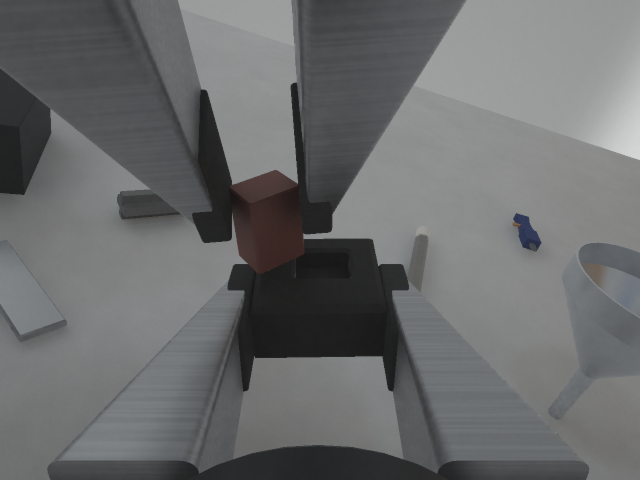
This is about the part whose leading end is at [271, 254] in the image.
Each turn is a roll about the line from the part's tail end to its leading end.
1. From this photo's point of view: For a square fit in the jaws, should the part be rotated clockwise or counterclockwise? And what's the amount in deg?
32 degrees clockwise
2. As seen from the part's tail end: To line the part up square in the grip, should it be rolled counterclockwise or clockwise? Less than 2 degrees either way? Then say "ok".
clockwise
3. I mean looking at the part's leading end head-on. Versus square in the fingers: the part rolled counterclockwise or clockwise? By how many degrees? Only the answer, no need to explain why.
32 degrees clockwise
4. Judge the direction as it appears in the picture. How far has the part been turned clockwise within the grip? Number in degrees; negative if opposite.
-32
